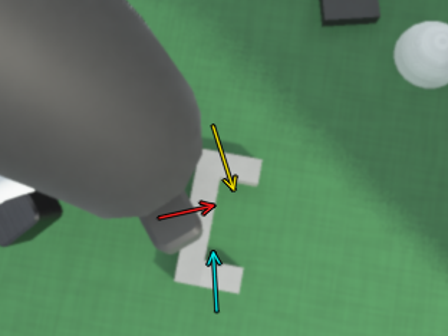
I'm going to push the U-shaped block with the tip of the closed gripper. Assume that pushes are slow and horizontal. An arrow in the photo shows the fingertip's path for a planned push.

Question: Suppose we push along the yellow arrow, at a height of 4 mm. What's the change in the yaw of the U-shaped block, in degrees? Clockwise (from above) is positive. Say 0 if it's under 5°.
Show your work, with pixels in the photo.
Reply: The push goes from (213, 125) to (233, 189).
In the photo, it goes mostly down.
The center of mass is at (211, 218).
The push's line passes right of the center of mass.
Pushing down, right of the center of mass, turns it clockwise.
Answer: 15
